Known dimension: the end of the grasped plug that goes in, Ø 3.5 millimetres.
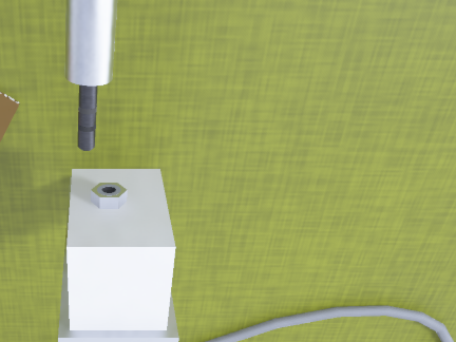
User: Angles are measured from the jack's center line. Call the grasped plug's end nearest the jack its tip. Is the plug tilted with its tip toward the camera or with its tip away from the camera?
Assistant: It's tilted 2° with its tip away from the camera.
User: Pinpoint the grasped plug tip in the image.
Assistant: [86, 148]
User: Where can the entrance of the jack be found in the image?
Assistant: [109, 189]
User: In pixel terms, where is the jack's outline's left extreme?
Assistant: [101, 189]
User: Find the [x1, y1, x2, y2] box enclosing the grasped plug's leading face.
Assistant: [80, 145, 92, 151]
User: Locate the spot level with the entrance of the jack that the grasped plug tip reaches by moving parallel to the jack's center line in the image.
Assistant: [87, 244]
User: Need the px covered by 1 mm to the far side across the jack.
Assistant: 1.8
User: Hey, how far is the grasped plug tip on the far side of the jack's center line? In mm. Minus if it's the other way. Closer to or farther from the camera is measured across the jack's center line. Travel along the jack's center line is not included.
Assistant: -26.3
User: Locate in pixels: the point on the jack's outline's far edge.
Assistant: [108, 186]
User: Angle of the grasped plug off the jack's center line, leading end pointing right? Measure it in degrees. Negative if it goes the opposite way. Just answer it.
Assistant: -3
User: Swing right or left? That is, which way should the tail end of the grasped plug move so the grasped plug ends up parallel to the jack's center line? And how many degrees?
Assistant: Left, 3°
